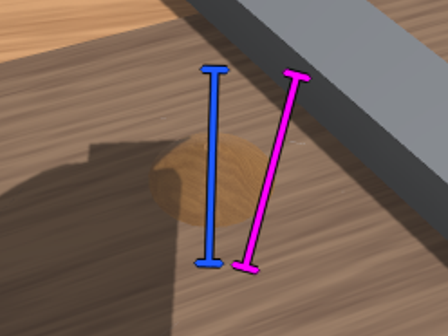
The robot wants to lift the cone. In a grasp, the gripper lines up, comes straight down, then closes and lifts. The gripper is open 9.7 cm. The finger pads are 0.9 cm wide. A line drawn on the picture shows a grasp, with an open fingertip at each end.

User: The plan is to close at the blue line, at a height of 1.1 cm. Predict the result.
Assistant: It slips out of the fingers as they lift.
